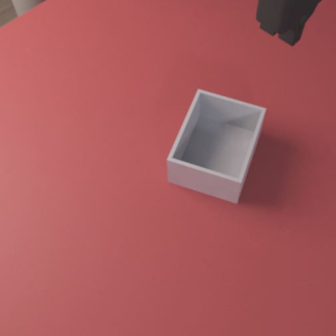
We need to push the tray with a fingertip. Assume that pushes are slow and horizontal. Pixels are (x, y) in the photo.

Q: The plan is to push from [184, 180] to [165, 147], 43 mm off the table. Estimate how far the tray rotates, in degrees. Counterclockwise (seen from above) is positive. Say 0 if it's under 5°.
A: -22
